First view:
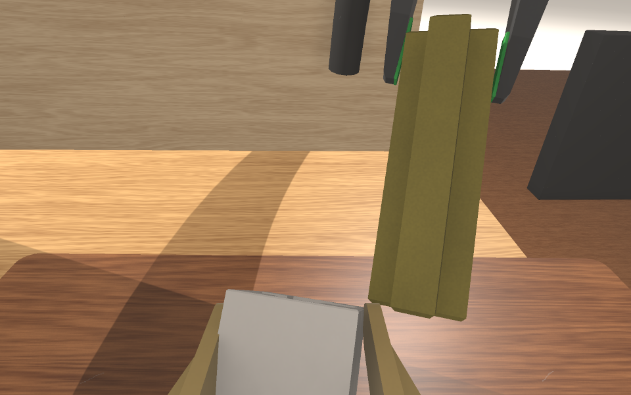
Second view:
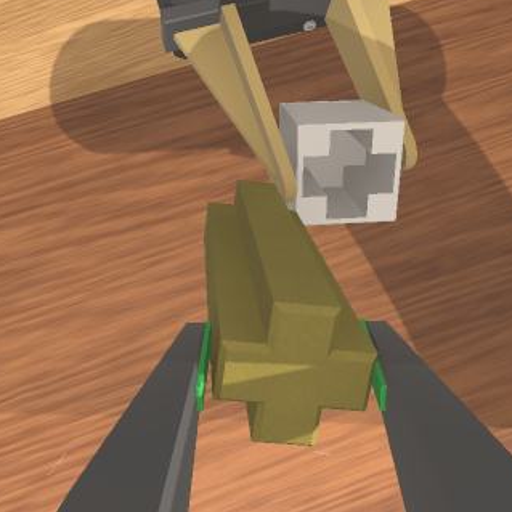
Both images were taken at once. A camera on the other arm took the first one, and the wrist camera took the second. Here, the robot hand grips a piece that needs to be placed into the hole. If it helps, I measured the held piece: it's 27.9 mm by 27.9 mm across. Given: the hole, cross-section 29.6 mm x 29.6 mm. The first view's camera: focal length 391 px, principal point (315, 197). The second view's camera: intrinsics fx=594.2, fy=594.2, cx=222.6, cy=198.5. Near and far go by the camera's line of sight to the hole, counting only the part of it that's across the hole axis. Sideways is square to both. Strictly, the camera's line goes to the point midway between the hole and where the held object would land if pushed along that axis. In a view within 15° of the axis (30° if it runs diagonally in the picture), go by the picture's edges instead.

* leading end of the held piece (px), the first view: (416, 310)
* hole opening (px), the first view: (304, 299)
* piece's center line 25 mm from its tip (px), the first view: (426, 228)
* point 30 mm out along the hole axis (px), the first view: (319, 197)
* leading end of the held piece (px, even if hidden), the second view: (249, 223)
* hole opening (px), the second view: (349, 175)
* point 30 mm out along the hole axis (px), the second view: (380, 211)
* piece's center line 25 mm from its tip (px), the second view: (257, 250)
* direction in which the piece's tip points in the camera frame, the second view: [-0.05, -0.27, 0.96]
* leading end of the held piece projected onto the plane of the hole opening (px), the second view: (248, 221)
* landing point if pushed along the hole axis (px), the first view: (415, 315)

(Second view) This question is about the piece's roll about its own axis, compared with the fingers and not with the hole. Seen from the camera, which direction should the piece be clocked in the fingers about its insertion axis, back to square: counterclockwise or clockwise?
counterclockwise

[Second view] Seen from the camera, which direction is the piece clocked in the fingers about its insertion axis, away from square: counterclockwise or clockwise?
clockwise

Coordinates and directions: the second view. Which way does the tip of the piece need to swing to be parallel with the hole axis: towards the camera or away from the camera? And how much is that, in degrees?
5.9° towards

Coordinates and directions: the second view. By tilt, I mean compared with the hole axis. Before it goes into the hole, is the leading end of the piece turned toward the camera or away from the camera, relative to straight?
away

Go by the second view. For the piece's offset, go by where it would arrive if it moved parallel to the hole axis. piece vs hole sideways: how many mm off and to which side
35 mm, left

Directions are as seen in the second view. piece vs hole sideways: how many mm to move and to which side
35 mm, right

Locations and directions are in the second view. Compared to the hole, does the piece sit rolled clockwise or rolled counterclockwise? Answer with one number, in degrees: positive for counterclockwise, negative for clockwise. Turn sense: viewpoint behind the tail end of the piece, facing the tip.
-8.4

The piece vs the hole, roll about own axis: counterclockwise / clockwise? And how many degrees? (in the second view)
8.4° clockwise

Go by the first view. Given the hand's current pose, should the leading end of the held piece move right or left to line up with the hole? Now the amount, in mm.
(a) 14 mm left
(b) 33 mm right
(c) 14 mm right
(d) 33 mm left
d

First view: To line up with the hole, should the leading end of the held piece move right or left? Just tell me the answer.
left

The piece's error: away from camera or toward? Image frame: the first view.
Away from the camera.

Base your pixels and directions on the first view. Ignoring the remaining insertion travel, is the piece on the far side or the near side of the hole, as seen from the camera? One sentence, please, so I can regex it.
It is on the far side.
